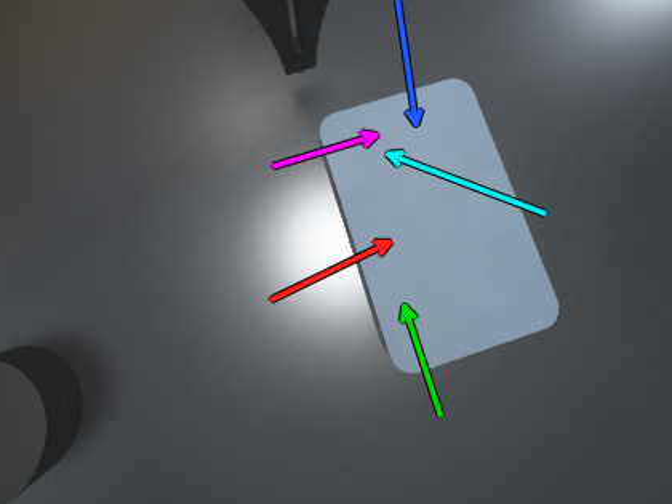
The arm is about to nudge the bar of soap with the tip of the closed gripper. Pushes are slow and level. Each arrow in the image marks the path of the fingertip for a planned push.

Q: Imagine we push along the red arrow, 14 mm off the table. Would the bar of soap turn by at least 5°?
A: No
